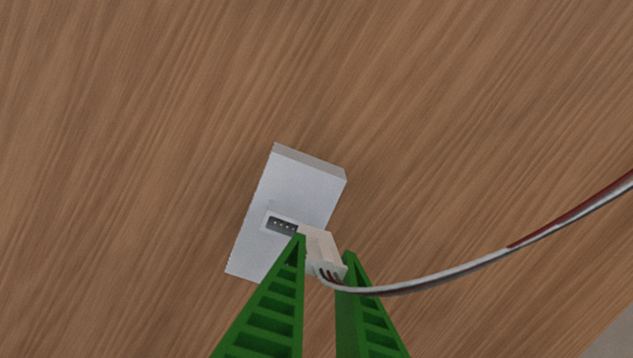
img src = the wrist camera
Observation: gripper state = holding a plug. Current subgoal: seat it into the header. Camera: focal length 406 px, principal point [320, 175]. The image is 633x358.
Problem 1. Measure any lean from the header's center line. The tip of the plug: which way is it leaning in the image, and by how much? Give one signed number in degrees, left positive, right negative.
6°
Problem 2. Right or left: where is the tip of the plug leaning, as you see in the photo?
left
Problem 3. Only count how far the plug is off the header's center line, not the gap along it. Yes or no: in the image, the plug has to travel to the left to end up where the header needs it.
Yes
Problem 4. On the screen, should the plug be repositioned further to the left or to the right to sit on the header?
It should be repositioned further to the left.
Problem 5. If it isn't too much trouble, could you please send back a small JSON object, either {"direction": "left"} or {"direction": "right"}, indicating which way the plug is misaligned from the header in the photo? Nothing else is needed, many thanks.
{"direction": "right"}
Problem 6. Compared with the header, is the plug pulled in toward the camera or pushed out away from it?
Pushed out
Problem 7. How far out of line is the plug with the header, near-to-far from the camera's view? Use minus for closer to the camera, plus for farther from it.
+1.1 mm
